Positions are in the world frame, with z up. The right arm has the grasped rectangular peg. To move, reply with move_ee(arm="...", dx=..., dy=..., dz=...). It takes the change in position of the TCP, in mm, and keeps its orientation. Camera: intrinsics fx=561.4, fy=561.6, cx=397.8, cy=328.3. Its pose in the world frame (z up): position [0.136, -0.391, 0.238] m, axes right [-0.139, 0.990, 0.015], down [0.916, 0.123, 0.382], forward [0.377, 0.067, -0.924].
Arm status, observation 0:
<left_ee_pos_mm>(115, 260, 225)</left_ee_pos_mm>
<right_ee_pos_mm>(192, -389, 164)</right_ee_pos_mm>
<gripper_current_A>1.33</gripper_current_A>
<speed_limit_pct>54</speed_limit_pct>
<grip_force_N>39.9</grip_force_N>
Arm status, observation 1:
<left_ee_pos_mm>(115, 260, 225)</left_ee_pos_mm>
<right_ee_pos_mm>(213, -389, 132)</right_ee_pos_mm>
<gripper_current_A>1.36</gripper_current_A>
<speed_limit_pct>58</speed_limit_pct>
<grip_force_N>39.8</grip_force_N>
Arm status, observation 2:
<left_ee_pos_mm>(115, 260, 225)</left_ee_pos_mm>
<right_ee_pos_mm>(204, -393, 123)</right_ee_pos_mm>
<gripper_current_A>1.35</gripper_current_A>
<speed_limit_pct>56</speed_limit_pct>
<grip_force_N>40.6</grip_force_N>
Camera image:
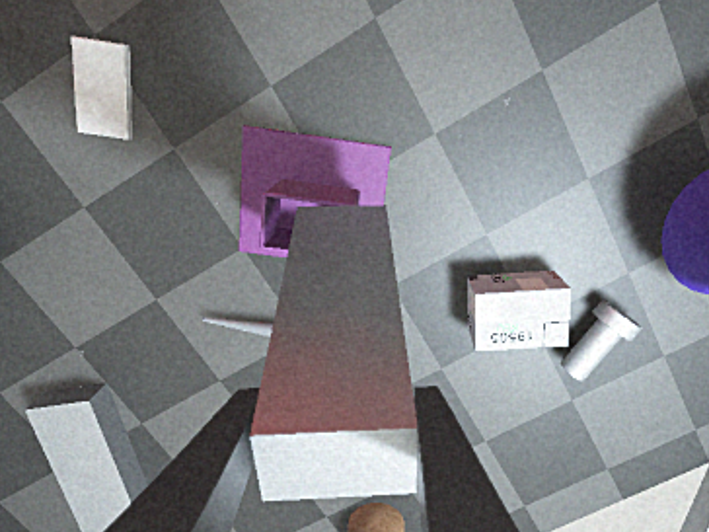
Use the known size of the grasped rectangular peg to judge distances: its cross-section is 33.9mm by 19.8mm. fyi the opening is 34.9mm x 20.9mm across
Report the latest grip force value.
40.6 N

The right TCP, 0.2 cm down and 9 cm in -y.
move_ee(arm="right", dx=0, dy=-90, dz=-2)
